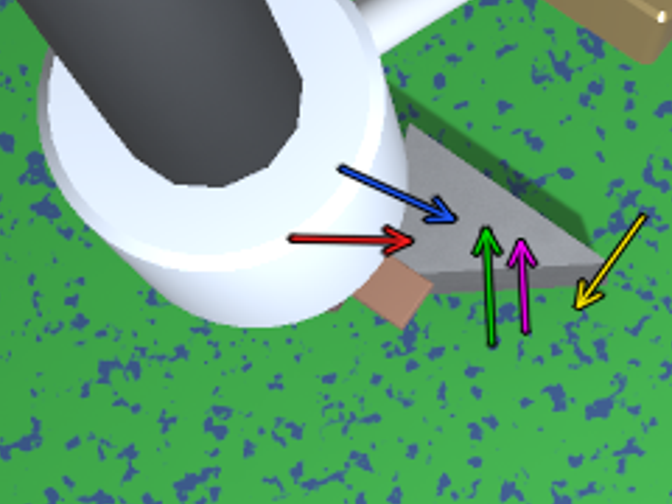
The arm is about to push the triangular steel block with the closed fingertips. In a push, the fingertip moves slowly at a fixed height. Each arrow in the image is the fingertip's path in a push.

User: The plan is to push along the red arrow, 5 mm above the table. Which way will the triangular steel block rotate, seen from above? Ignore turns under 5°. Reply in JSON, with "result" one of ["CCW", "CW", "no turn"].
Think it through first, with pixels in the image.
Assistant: The push goes from [291, 238] to [408, 241].
In the image, it goes mostly right.
The center of mass is at [463, 232]. Projected to the push's height, it's at [464, 241].
The push's line passes through the center of mass.
Pushing right, through the center of mass, slides it with almost no turn.
Answer: {"result": "no turn"}
